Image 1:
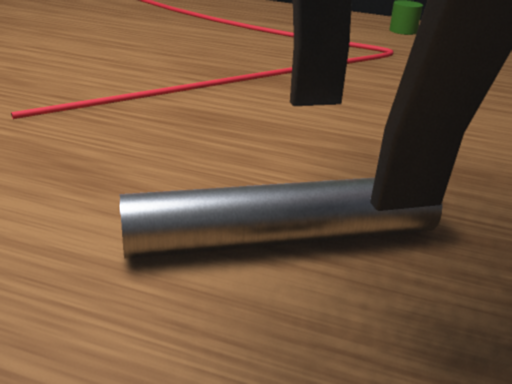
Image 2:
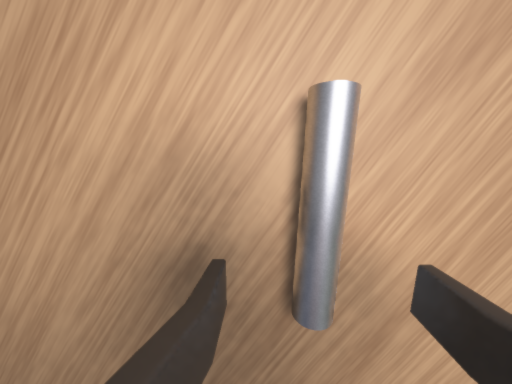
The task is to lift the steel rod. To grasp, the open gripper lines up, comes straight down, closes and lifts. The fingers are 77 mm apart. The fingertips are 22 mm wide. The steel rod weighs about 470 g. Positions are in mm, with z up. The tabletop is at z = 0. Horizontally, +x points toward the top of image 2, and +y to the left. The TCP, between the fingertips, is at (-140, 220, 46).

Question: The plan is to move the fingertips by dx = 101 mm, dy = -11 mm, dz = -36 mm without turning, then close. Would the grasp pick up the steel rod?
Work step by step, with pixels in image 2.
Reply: Open fingertips: (255, 56) and (415, 55)
Their height above the table: 11 mm
Way in: clear.
Between the pads: nothing. They close 4 mm to the side of it.
Answer: No
